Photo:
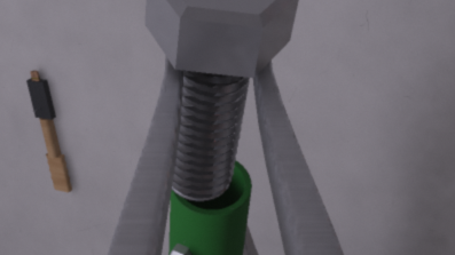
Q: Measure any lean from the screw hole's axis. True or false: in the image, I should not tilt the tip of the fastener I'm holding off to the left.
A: True
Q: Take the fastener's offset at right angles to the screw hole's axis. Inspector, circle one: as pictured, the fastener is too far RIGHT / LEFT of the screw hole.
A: Left
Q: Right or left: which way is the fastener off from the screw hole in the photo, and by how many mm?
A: Left, 4.1 mm
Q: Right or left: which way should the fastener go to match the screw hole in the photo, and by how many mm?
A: Right, 4.1 mm
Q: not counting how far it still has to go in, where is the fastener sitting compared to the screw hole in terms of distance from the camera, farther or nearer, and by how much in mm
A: nearer, 4.7 mm
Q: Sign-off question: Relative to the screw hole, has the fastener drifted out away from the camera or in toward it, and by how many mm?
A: In toward the camera, 4.7 mm
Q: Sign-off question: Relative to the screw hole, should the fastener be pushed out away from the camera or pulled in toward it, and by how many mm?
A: Out away from the camera, 4.7 mm
